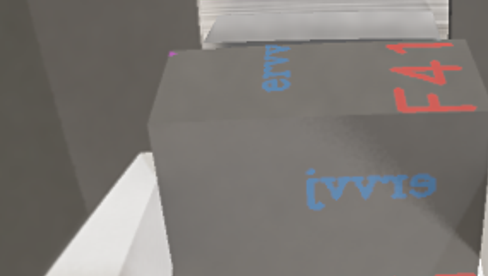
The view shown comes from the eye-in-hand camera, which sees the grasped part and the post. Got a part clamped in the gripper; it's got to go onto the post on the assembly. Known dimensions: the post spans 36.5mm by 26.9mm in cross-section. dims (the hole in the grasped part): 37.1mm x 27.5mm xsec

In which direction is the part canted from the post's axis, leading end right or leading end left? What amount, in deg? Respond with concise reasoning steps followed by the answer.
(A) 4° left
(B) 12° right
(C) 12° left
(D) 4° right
Leading end at [321, 140]
20 mm back along its center line: [324, 219]
If it were straight, that would be at [315, 204]
The difference has a component of 10.6 px right
At about 7.69 px/mm, that's 10.6 / 7.69 = 1.4 mm
Its tail end leans asin(1.4 / 20) = 4° that way, so its leading end points left
Answer: A
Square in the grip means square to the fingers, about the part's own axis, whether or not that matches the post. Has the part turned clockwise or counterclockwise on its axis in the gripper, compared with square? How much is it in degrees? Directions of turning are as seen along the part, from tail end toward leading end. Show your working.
Across its leading end, its midline runs from [184, 146] to [459, 135]
Square in the fingers, that would run from [184, 146] to [459, 135]
So it's rolled about 0°
Answer: 0°
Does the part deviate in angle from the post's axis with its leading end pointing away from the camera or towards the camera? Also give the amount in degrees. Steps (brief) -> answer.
If it were straight, the part would be seen about 24° from end-on
It's seen about 31° from end-on
Its tail end leans 31 - 24 = 7° away from the camera, so its leading end points towards the camera
Answer: Towards, 7°
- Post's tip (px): [323, 120]
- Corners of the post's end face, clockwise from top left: [202, 43], [440, 38], [436, 194], [217, 196]
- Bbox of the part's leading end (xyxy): [170, 38, 465, 230]
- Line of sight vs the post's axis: 23°
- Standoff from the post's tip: 7.5 mm
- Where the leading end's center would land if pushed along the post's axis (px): [323, 120]
